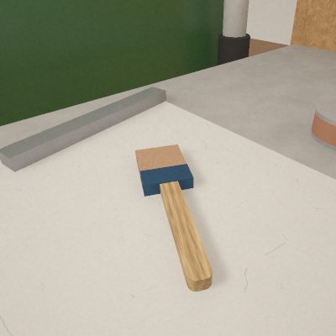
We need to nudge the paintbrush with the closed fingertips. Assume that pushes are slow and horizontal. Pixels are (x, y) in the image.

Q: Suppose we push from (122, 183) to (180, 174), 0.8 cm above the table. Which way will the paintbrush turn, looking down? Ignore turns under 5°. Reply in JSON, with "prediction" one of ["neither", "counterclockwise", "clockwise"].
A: {"prediction": "clockwise"}
